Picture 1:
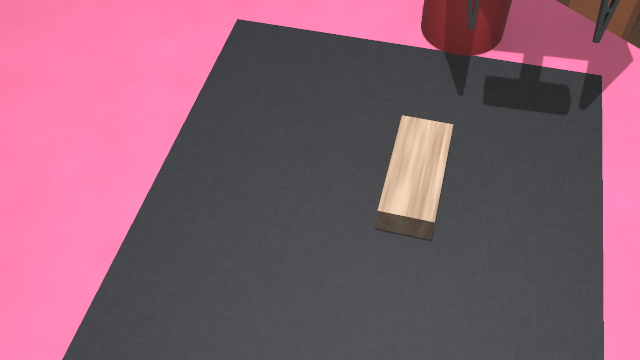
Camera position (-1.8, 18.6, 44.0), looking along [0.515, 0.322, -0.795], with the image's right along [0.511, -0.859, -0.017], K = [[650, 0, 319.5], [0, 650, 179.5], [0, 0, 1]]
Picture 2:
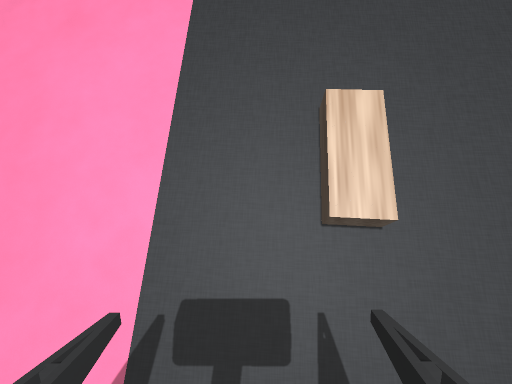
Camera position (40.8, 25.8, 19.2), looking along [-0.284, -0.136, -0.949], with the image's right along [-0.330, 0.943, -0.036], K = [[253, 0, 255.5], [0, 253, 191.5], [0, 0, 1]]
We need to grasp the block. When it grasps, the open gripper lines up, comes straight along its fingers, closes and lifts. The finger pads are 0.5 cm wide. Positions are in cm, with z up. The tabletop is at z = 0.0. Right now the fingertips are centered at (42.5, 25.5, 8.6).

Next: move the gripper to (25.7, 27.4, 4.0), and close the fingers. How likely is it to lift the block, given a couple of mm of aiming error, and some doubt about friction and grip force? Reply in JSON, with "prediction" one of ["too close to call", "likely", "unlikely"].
{"prediction": "unlikely"}
